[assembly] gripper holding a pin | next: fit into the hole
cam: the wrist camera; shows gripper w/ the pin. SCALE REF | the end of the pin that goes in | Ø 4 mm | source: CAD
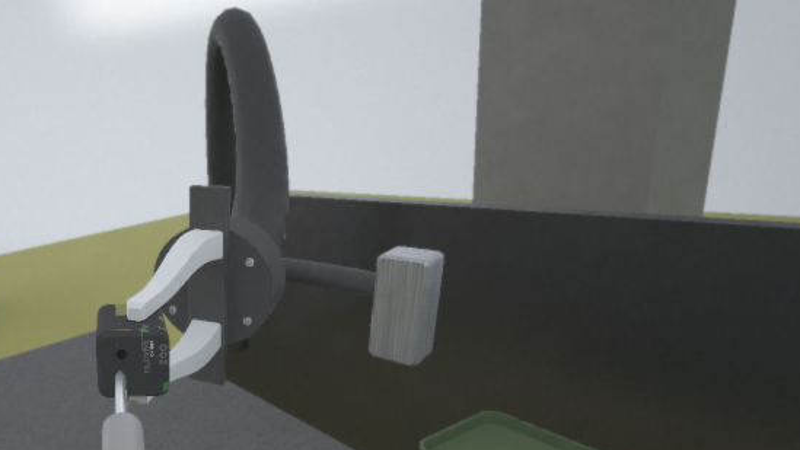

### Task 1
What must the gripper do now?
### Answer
Move the pin 1 mm right. Then slide it straight in.
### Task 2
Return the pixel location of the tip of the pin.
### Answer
(119, 370)
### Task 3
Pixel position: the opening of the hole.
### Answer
(121, 354)
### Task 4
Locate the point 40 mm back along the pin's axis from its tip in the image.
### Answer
(122, 431)
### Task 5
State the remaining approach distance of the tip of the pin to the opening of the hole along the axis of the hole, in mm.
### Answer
14 mm
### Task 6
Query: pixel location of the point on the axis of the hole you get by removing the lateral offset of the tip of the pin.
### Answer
(122, 370)
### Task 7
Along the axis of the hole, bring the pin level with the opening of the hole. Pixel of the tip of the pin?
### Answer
(119, 354)
